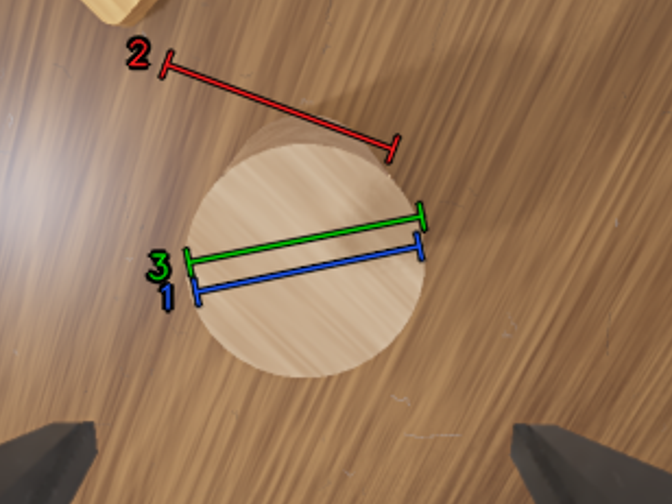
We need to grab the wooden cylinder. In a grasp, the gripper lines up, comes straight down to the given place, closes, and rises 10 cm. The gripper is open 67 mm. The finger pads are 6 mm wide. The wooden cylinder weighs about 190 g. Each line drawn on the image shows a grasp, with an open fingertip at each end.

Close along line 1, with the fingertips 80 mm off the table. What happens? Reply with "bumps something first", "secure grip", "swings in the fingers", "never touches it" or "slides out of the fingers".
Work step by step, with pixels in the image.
Open fingertips: (196, 292) and (419, 246)
Way in: clear.
The fingers overlap it by 32 mm from their tips.
Width at the pads: 57 mm
Once gripped, the pads press on it about 10° from head-on.
Weight: about 190 g
Center of mass: (305, 223), 9 mm horizontally from the middle of where it's gripped
The pads can hold that.
Answer: secure grip
